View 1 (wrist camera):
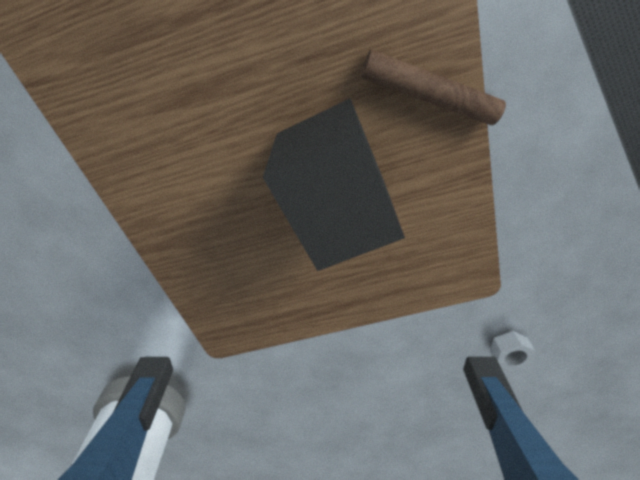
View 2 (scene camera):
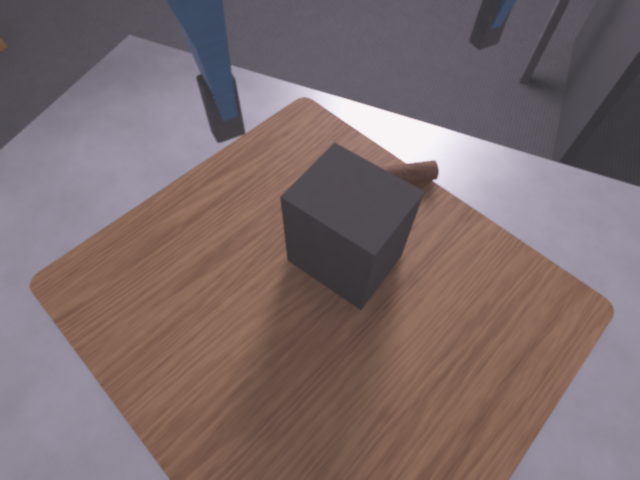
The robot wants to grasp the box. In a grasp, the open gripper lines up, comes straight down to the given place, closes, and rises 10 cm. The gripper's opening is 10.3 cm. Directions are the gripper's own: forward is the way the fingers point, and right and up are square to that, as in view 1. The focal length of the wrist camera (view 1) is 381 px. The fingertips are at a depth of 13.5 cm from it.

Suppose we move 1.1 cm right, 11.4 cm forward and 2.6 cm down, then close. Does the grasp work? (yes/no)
no

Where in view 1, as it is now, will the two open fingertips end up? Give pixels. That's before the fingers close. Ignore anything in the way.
(256, 248) and (415, 248)
